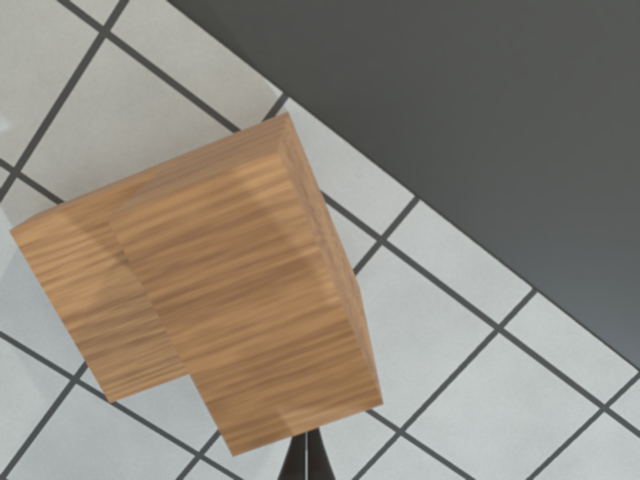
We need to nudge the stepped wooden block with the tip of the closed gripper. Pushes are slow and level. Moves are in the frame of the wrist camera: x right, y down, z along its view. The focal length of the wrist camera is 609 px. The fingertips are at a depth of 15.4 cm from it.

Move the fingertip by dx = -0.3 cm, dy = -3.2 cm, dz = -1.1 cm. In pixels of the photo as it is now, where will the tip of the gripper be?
(292, 312)

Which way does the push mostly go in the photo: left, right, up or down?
up

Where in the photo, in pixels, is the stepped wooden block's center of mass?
(229, 267)

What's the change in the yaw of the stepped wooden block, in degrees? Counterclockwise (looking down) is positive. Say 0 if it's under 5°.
12
